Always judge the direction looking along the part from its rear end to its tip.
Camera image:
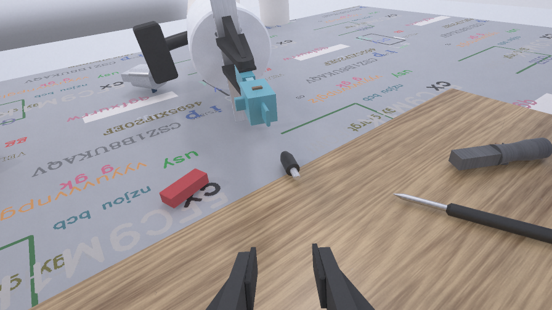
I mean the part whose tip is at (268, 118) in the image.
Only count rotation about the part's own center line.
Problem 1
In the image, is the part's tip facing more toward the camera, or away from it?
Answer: toward
